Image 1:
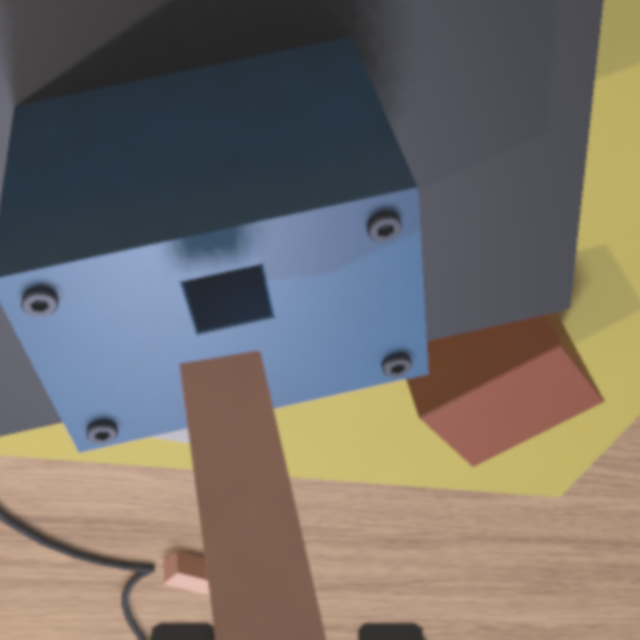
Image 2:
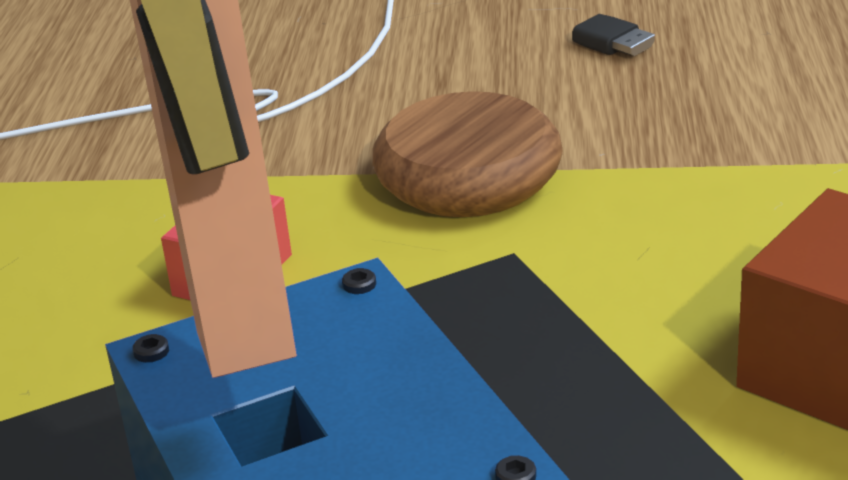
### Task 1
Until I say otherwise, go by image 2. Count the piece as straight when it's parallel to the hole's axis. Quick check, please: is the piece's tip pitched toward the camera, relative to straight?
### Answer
Yes
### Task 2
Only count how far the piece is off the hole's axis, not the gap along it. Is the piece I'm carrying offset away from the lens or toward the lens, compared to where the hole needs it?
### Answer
It's offset toward the lens.
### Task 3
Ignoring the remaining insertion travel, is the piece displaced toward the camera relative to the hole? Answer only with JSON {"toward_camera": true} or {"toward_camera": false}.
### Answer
{"toward_camera": true}
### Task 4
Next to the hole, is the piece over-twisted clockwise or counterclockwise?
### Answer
clockwise
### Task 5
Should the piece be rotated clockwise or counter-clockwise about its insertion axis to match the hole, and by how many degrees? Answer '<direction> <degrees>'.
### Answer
counter-clockwise 8
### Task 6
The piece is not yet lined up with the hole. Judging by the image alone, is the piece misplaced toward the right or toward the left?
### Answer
Toward the left
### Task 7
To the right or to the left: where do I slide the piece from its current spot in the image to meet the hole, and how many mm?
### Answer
To the right, 1.1 mm
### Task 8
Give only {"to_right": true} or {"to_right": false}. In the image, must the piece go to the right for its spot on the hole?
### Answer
{"to_right": true}
